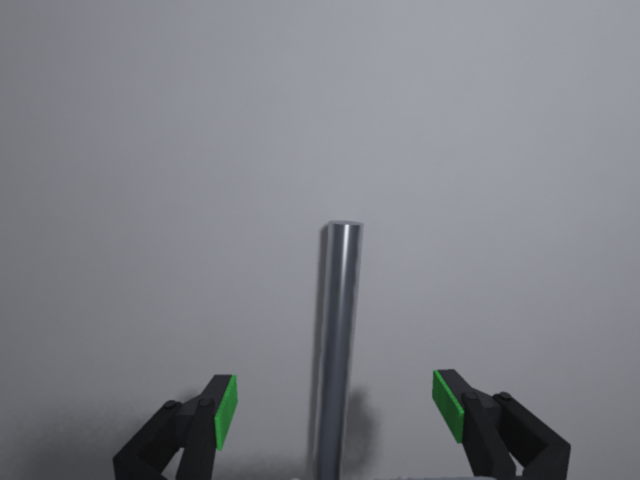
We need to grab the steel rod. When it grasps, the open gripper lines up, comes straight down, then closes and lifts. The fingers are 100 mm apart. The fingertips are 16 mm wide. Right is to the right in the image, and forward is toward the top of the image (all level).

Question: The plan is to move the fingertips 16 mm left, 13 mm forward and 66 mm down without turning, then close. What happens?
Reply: The fingers miss it, and close on air.

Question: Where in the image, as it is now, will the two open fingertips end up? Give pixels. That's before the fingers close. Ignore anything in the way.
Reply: (234, 312) and (376, 309)

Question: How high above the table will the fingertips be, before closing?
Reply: 29 mm

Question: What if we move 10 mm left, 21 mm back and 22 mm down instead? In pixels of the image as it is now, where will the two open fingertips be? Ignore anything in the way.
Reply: (230, 397) and (399, 393)

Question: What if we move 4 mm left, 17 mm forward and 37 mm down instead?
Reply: (242, 325) and (406, 322)
